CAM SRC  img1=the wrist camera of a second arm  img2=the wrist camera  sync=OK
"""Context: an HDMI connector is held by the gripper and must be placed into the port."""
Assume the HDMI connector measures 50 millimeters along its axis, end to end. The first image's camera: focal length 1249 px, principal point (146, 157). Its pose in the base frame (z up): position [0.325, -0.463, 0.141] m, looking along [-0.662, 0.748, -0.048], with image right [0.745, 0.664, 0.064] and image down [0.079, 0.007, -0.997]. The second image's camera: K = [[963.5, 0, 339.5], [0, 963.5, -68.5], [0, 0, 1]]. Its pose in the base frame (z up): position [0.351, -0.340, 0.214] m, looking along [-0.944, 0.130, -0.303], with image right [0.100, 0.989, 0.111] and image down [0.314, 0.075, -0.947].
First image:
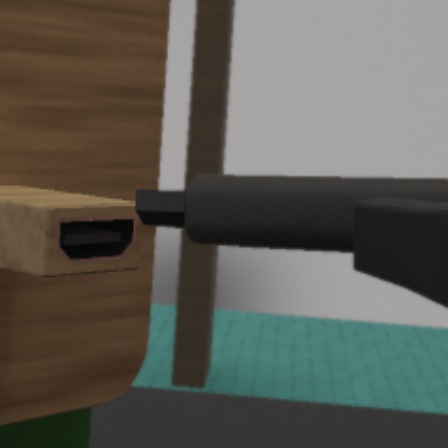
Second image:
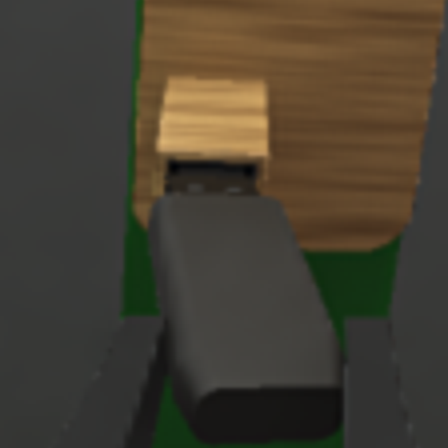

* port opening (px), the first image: (97, 239)
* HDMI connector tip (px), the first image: (162, 210)
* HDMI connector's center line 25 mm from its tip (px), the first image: (337, 216)
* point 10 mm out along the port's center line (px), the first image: (150, 248)
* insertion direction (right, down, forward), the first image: [-0.75, -0.08, 0.66]
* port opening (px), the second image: (211, 176)
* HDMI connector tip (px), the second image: (208, 188)
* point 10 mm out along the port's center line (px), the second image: (209, 210)
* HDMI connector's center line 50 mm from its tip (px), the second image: (271, 414)
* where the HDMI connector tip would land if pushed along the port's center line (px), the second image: (210, 148)
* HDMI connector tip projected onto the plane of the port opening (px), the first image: (96, 200)
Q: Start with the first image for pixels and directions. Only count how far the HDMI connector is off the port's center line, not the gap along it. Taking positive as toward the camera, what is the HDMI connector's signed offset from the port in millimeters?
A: +1.3 mm
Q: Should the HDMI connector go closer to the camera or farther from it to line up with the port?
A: Farther
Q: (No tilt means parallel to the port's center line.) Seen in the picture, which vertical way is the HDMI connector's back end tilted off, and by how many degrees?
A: Up, 5°
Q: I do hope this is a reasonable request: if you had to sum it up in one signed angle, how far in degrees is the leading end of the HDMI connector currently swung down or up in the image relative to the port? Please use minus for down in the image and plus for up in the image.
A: -5°
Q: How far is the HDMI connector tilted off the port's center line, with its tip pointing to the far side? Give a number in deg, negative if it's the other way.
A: -9
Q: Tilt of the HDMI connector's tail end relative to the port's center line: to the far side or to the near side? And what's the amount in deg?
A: far side, 9 deg
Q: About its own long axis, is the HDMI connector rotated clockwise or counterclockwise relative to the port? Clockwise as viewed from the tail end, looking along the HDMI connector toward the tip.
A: clockwise
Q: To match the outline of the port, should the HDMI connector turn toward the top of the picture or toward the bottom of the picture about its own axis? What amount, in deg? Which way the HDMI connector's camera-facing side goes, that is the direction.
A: down, 6 deg
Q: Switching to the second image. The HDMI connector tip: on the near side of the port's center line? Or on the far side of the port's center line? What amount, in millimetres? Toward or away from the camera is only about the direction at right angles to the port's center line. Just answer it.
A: near side, 5.4 mm
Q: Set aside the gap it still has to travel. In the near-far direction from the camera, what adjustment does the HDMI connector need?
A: Move it farther from the camera.
